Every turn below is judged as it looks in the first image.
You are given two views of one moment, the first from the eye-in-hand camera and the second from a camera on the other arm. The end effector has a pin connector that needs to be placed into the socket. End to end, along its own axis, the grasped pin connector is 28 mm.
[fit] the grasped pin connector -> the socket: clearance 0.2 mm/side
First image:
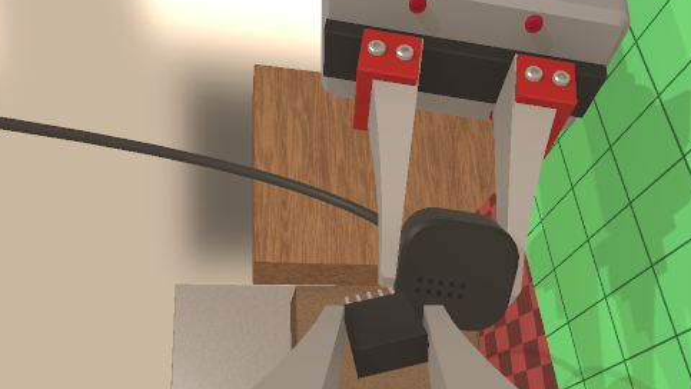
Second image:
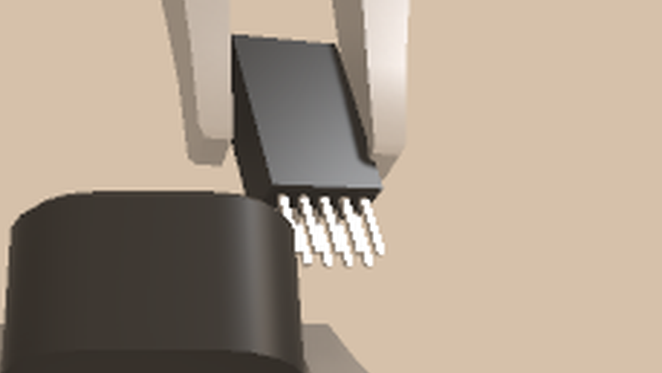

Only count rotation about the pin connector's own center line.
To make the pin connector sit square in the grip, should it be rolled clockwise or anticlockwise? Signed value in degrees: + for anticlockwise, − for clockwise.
-10

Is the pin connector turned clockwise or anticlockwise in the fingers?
anticlockwise
